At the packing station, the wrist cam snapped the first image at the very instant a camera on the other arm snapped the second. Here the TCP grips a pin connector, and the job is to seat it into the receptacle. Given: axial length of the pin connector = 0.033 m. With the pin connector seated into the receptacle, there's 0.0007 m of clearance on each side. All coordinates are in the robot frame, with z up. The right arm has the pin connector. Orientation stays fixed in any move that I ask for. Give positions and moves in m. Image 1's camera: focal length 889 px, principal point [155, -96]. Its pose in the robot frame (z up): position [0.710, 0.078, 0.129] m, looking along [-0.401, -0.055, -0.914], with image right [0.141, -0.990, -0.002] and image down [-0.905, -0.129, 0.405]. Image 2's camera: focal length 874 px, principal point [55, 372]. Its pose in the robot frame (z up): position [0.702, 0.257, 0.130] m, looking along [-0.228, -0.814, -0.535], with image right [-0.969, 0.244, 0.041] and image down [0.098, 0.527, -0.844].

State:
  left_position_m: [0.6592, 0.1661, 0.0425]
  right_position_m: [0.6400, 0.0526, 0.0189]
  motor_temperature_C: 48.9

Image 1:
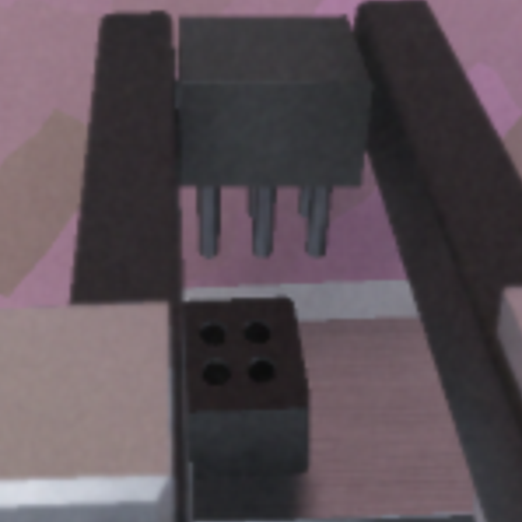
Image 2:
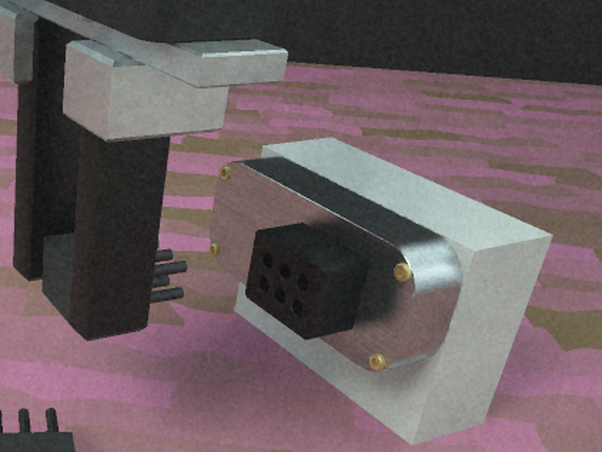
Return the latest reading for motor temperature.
48.9 C
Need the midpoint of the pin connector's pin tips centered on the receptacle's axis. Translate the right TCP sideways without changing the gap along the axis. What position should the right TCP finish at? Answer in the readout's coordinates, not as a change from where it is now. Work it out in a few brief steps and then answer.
Now at [0.6400, 0.0526, 0.0189]
Move by [-0.0015, 0.0073, -0.0081]
x: 0.6400 - 0.0015 = 0.6385
y: 0.0526 + 0.0073 = 0.0599
z: 0.0189 - 0.0081 = 0.0108
Answer: [0.6385, 0.0599, 0.0108]
